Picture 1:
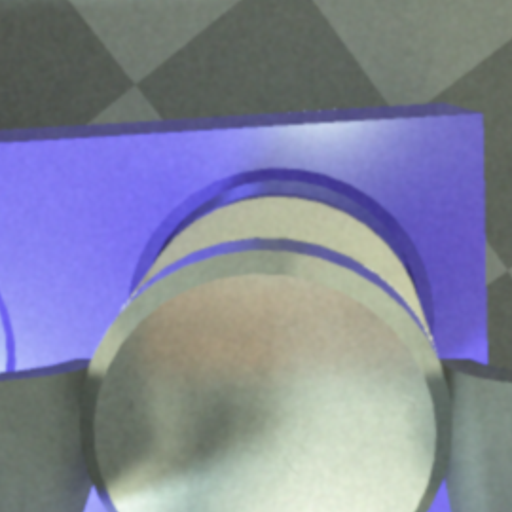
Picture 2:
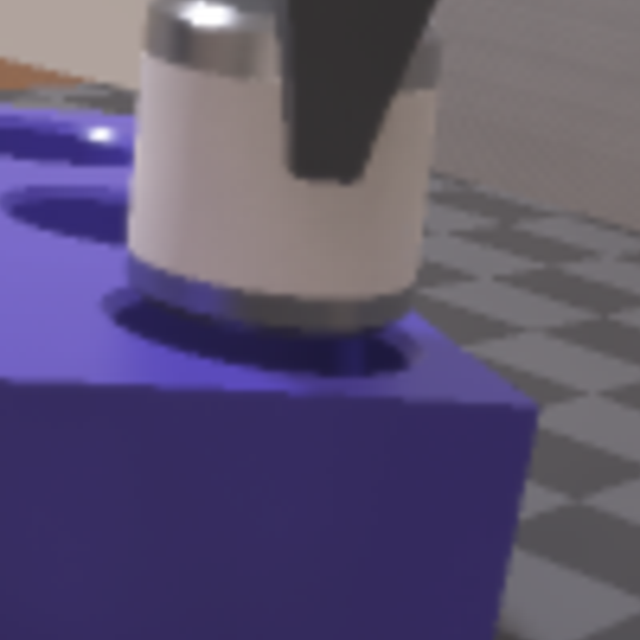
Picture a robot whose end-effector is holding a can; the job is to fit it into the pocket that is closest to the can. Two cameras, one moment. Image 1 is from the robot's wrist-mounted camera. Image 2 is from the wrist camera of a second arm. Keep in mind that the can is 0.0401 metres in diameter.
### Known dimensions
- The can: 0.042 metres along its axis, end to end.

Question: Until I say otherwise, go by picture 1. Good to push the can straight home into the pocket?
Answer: Not yet. Tilt the can's rear end 2° toward the top of the picture, pivoting on its leading end. Then slide it straight in.

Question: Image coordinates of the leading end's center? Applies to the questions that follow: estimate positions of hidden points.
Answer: [280, 327]

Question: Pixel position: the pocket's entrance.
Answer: [280, 322]

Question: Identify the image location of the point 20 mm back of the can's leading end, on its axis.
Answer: [274, 372]

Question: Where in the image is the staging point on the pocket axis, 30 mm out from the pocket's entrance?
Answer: [271, 384]

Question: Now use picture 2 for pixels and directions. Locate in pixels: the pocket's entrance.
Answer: [262, 325]

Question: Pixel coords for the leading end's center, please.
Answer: [267, 301]

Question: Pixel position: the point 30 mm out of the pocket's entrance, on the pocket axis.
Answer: [292, 114]

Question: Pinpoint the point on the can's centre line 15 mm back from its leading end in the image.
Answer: [278, 196]

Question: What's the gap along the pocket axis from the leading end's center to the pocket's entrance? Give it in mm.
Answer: 3.5 mm

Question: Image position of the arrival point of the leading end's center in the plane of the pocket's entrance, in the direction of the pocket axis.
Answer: [263, 326]

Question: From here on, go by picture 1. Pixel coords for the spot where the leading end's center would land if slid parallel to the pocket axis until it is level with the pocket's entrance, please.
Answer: [281, 321]
